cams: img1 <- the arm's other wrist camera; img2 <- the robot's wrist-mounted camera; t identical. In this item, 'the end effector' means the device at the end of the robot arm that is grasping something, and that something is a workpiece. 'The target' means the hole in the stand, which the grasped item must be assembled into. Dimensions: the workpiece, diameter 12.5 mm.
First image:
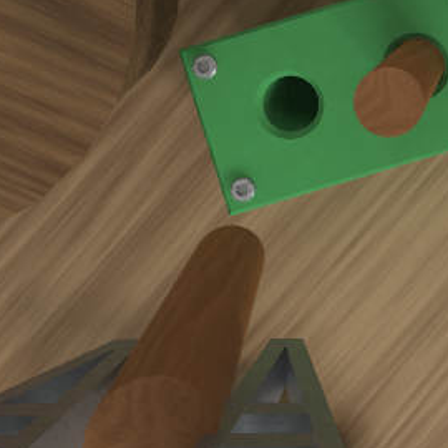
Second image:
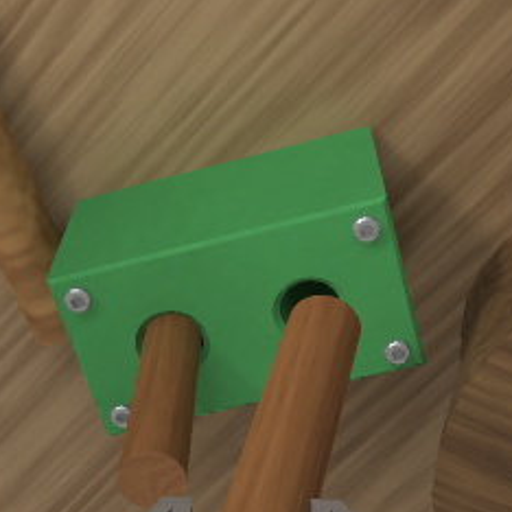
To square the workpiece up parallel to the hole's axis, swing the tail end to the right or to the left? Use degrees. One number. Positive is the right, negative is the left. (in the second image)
12

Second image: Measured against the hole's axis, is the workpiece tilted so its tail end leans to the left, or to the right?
Left

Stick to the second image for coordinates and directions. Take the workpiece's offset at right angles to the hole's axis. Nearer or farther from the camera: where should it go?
farther

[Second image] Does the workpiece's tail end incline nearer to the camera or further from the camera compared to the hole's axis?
Further

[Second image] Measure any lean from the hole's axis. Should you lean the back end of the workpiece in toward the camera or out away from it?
toward
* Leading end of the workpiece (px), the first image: (229, 259)
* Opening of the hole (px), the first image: (289, 104)
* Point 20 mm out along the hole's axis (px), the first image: (266, 120)
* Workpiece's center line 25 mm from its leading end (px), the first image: (213, 297)
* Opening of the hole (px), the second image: (310, 311)
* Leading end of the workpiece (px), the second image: (324, 326)
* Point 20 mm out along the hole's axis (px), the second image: (313, 358)
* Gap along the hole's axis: 45.5 mm
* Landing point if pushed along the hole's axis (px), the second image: (315, 221)
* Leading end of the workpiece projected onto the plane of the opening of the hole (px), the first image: (289, 193)

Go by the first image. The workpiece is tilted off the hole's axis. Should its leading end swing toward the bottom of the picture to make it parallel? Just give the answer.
No

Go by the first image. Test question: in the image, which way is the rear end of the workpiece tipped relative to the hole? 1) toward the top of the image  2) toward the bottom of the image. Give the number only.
1
